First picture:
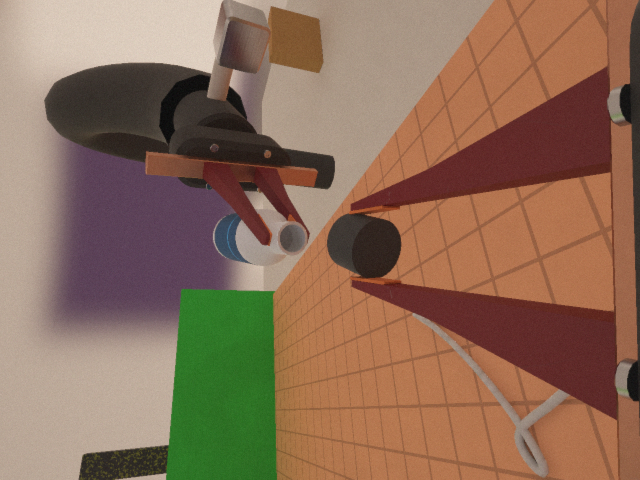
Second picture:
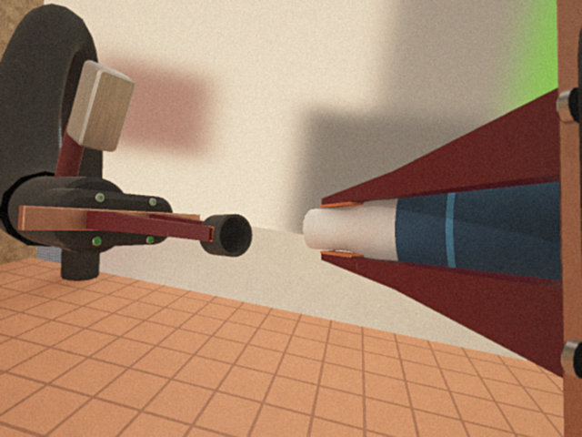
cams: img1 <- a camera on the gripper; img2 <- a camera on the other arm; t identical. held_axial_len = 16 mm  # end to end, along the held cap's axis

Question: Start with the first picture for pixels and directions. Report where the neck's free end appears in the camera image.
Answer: (292, 238)

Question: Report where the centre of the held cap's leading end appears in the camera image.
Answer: (350, 240)

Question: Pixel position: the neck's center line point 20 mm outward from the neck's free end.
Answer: (313, 239)

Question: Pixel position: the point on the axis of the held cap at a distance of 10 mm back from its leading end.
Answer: (367, 245)

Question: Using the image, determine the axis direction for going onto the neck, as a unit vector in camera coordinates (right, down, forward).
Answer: [-0.50, -0.02, 0.87]

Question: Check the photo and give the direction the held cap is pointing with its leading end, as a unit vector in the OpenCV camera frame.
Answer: [-0.49, -0.19, 0.85]

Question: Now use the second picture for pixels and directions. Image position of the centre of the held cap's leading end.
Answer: (235, 235)

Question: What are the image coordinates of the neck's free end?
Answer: (313, 229)

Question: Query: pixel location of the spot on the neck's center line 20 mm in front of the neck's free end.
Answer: (272, 228)

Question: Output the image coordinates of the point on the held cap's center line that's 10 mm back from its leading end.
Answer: (223, 235)

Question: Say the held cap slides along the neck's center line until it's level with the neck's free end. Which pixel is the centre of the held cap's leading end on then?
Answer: (313, 237)

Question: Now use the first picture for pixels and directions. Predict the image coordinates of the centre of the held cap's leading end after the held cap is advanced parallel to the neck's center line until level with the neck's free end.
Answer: (299, 238)

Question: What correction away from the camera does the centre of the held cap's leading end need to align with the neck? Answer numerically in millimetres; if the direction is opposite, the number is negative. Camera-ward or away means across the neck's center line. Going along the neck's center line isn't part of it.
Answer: -3.2

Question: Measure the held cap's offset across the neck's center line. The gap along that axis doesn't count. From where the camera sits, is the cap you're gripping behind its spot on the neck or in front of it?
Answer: Behind

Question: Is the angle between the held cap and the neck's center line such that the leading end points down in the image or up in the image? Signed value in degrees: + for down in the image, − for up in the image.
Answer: -10
